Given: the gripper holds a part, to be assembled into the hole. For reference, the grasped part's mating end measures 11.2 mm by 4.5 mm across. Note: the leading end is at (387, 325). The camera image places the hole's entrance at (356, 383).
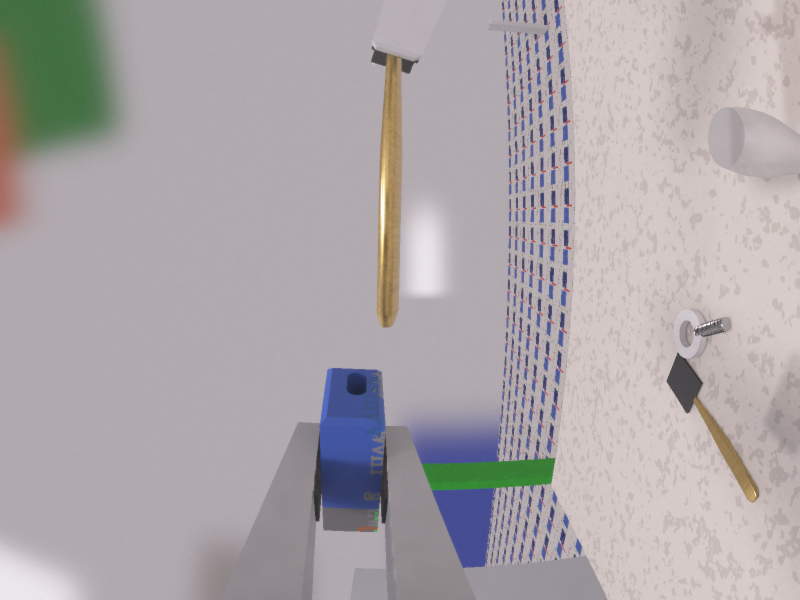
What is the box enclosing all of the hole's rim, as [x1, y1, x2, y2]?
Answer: [346, 372, 366, 394]
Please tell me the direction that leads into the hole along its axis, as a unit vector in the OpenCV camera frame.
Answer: [-0.08, 0.93, 0.36]
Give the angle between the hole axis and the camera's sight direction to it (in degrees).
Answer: 58°
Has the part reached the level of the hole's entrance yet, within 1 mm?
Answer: No
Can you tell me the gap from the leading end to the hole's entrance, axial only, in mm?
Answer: 19.8 mm
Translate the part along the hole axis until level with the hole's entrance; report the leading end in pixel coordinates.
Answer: (383, 384)
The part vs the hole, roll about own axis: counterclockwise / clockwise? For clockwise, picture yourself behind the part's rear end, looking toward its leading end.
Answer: Clockwise
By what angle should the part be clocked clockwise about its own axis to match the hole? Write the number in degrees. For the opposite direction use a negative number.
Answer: -18
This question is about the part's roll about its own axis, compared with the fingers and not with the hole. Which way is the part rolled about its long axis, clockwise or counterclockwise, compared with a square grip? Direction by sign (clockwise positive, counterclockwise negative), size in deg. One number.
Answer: 18
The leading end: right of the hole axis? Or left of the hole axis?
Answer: Right
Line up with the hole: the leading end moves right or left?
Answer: Left
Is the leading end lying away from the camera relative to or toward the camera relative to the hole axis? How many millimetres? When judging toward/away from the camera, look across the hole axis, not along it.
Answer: Away, 0.3 mm
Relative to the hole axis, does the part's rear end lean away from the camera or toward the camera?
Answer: Away
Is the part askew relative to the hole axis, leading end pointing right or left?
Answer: Right
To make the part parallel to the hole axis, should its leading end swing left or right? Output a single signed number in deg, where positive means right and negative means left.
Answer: -3
